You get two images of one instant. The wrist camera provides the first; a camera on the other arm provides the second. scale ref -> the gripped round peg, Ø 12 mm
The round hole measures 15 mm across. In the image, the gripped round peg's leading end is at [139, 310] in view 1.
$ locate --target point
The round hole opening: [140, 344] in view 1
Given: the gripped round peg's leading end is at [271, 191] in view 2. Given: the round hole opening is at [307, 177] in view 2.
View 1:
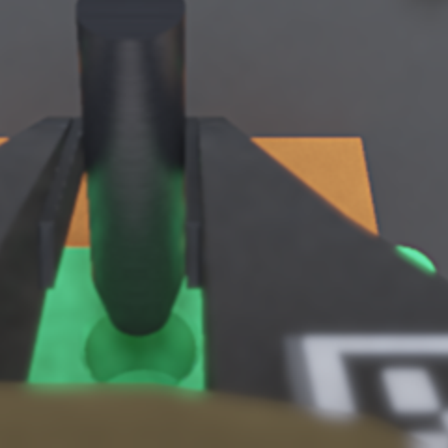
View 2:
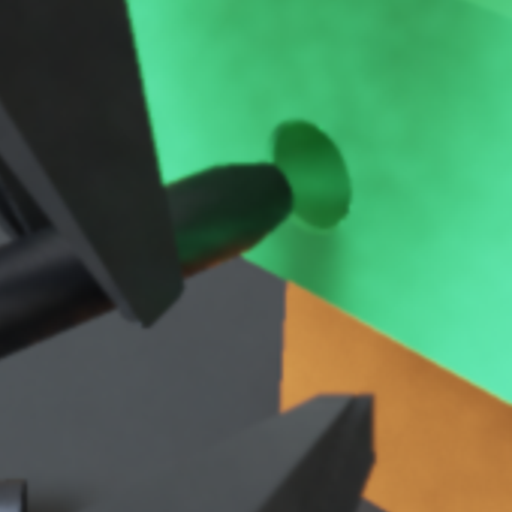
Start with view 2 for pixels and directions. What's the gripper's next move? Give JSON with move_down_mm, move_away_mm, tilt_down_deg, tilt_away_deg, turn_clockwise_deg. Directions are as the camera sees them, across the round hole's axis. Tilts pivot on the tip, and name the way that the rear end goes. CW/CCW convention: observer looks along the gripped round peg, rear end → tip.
{"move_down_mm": 0.0, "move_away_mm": 0.0, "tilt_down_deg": 0, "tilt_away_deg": 0, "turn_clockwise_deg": 0}
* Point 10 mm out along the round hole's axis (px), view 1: [138, 292]
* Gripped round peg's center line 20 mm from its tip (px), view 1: [136, 198]
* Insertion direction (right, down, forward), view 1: [0.00, 0.84, 0.54]
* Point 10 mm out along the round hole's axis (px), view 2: [252, 199]
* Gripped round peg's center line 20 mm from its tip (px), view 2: [151, 240]
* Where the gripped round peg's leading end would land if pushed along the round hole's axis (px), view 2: [307, 177]
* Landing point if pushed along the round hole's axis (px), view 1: [140, 344]
